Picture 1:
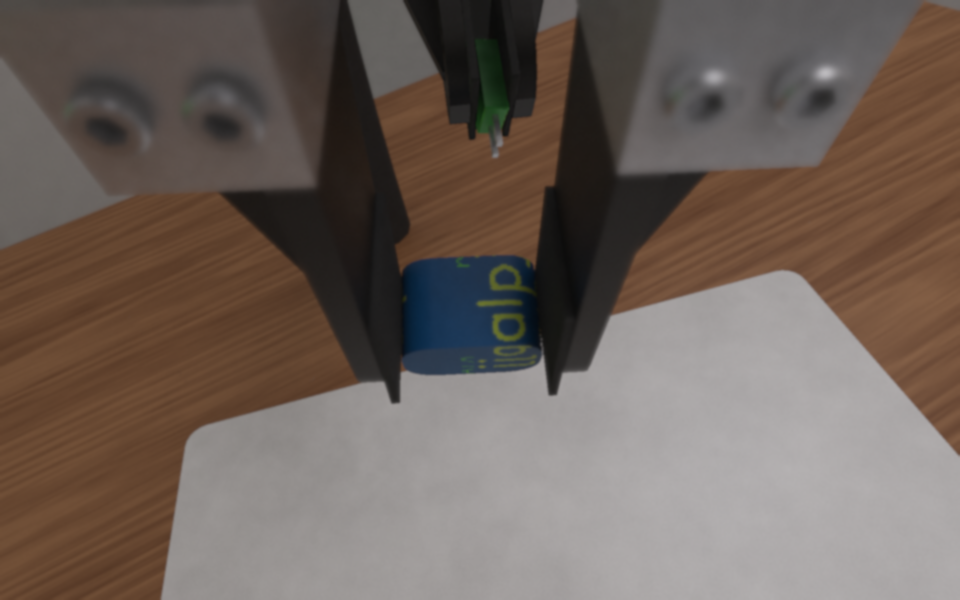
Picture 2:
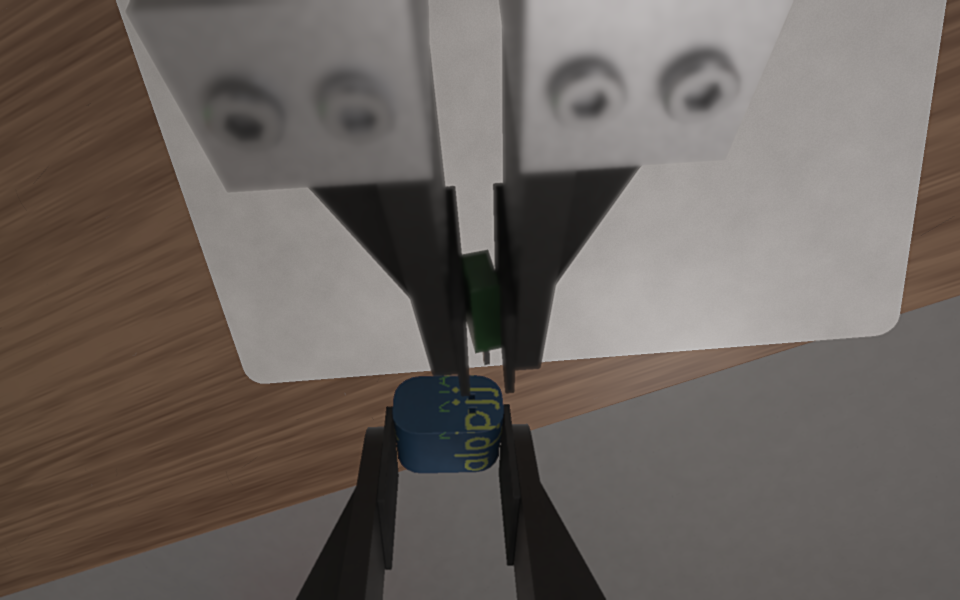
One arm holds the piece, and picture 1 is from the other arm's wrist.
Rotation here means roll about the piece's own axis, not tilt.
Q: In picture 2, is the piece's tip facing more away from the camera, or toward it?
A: Away
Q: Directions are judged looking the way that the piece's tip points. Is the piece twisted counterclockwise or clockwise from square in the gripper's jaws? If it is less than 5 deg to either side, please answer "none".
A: Counterclockwise
